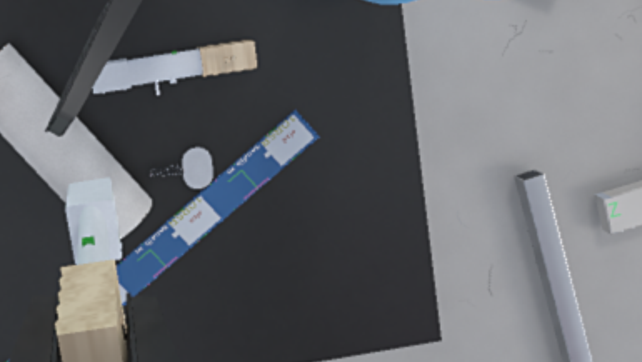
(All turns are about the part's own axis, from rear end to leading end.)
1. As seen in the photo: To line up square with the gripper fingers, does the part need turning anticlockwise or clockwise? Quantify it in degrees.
Clockwise, 9.4°

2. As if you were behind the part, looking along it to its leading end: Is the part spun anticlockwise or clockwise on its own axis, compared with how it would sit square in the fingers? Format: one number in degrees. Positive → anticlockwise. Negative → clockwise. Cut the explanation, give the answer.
9.4

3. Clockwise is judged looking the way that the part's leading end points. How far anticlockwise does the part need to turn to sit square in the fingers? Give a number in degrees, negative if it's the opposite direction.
-9.4

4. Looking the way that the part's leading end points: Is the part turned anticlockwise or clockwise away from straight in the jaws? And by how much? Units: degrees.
Anticlockwise, 9.4°

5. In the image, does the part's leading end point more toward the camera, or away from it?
Away
